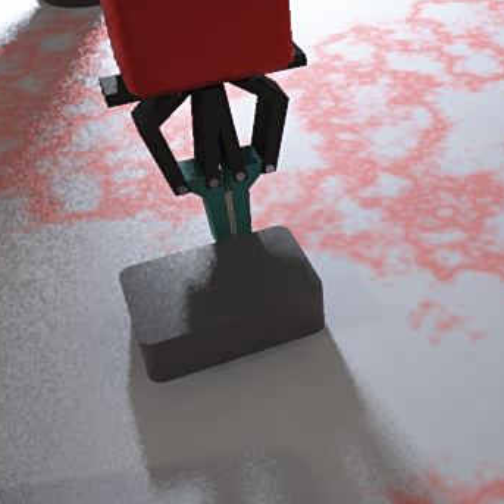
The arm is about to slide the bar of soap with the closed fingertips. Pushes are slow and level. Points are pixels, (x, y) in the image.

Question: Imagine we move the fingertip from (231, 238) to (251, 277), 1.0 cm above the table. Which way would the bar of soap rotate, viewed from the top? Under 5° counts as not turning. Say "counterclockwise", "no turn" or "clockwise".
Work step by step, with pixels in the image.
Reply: In the image, it goes mostly down.
The center of mass is at (223, 299).
The push's line passes right of the center of mass.
Pushing down, right of the center of mass, turns it clockwise.
Answer: clockwise
